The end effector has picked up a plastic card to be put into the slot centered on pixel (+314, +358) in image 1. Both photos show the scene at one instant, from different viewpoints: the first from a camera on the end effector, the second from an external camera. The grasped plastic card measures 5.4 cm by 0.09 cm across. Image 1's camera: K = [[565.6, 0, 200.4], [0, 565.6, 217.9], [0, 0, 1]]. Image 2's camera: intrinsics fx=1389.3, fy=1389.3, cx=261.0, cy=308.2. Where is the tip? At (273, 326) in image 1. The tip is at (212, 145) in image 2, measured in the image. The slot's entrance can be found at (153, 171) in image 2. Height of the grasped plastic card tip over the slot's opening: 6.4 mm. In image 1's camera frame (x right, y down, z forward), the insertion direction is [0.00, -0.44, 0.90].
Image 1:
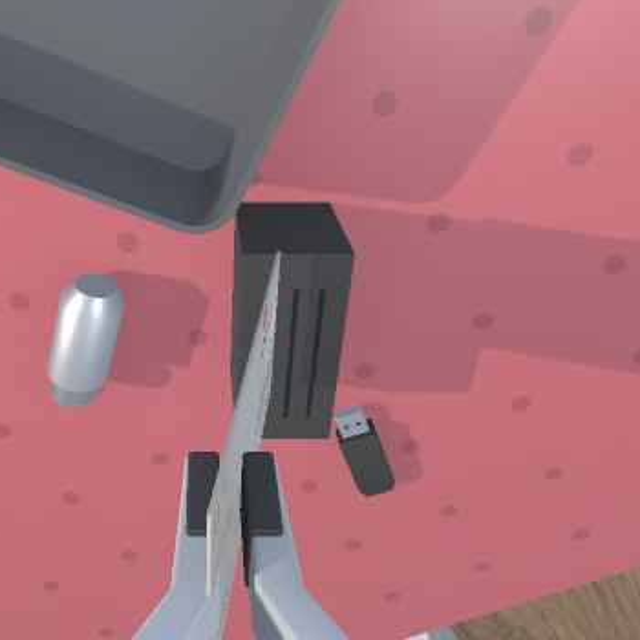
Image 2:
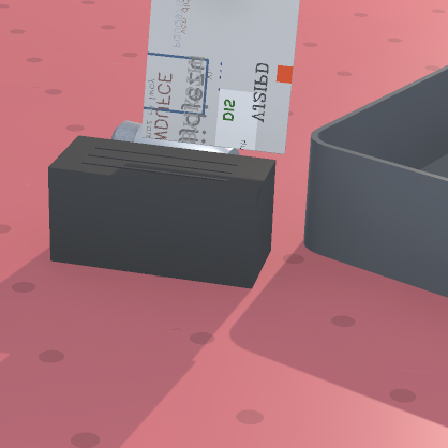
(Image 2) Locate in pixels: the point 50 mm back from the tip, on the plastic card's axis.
(224, 7)
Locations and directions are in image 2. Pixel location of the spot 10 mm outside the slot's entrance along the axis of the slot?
(153, 145)
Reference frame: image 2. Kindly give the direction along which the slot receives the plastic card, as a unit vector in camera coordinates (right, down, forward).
[-0.05, 0.88, 0.46]
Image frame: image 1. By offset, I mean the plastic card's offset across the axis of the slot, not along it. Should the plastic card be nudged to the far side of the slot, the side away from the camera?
Yes
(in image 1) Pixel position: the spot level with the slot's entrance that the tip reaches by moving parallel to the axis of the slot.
(271, 314)
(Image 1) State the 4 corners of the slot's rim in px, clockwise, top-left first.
(319, 292), (324, 292), (310, 417), (305, 417)
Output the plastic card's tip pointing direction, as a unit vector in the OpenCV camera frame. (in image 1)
[0.25, -0.43, 0.87]
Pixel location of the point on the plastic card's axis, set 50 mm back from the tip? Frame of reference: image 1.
(244, 455)
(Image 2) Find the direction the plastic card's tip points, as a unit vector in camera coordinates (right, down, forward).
[-0.09, 0.97, 0.23]
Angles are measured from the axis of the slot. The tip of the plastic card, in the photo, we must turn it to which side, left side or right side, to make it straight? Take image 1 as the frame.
left
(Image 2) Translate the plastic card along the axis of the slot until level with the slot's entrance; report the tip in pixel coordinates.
(212, 162)
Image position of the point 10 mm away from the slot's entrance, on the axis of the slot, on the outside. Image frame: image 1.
(320, 379)
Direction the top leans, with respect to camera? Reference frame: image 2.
Away from the camera.
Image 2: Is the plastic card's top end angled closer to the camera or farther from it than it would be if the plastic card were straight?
It's angled farther from the camera.
